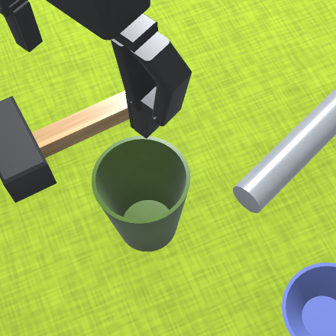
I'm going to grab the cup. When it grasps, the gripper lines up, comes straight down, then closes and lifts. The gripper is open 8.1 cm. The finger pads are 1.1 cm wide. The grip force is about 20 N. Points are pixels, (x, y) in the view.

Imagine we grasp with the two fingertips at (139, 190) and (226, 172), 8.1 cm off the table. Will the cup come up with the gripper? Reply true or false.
true
